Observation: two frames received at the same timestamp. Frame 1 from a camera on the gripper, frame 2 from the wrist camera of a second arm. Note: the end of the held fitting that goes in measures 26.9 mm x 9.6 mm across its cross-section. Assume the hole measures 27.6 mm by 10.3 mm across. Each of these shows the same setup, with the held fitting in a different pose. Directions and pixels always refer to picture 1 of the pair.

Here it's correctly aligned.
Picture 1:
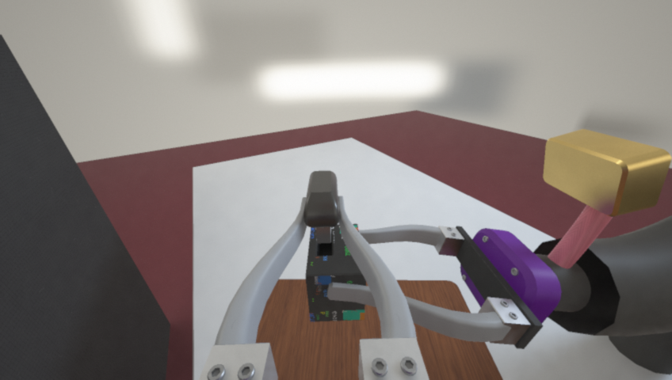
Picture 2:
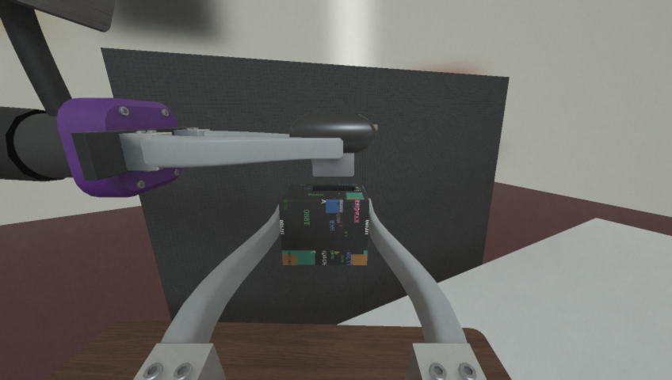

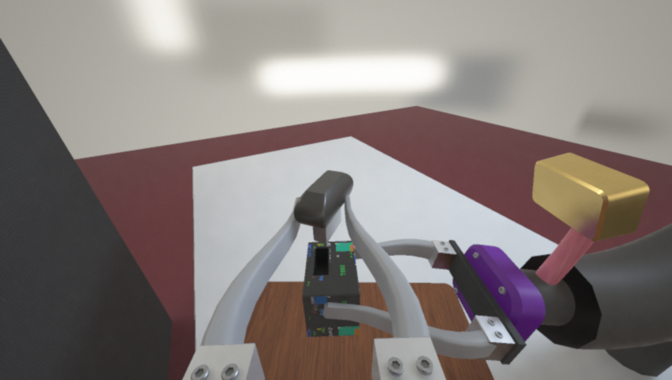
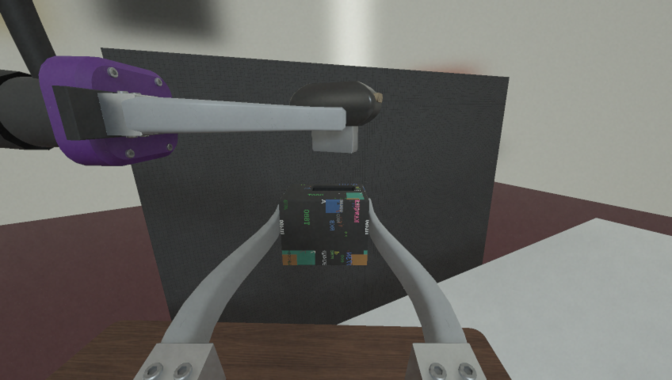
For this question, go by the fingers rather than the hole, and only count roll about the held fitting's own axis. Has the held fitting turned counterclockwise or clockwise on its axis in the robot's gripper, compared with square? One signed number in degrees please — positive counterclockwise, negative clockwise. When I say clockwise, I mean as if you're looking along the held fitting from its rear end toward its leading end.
-24
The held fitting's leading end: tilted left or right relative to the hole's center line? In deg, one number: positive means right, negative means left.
0
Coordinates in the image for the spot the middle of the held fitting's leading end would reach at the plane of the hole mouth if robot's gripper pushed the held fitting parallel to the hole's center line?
(329, 258)
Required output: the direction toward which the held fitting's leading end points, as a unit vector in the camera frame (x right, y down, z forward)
[0.02, 0.88, 0.47]
